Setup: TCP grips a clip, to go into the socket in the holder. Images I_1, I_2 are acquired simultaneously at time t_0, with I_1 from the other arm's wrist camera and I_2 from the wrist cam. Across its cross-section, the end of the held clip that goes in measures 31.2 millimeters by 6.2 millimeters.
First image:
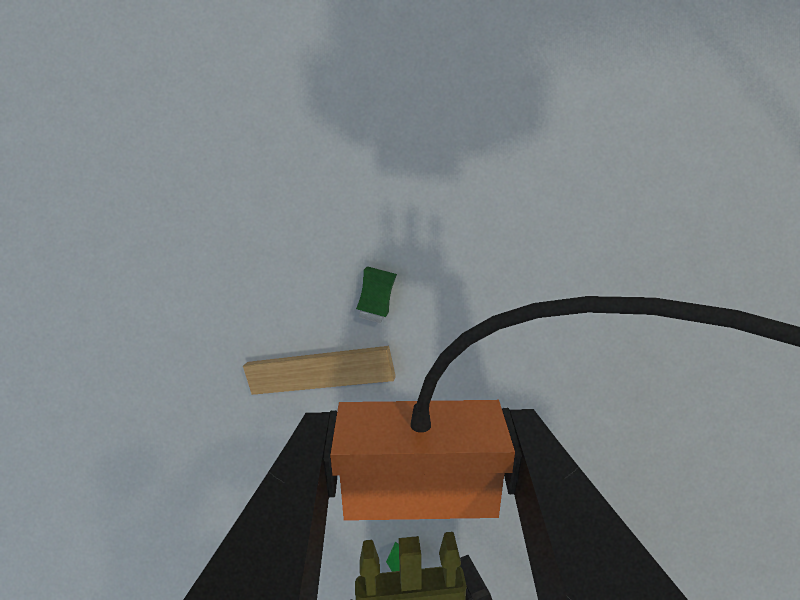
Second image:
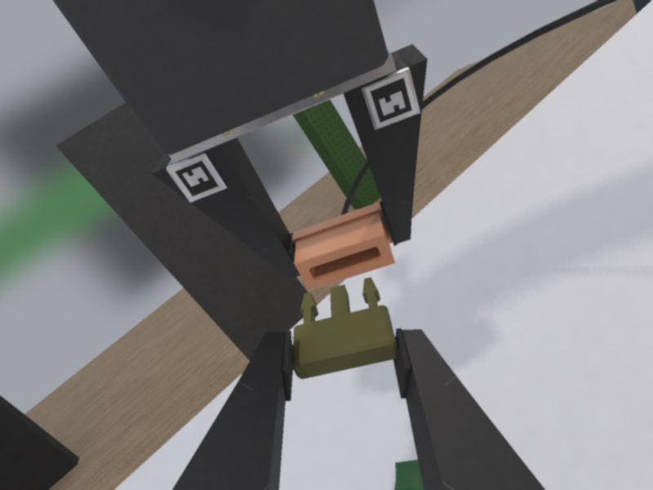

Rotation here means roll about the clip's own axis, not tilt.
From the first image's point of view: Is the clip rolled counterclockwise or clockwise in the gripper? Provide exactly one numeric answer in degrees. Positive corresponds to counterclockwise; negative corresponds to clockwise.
-16

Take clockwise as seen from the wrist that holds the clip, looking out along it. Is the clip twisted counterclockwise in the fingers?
yes

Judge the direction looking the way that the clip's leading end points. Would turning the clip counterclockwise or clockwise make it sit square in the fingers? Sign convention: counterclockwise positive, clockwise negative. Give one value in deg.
-16
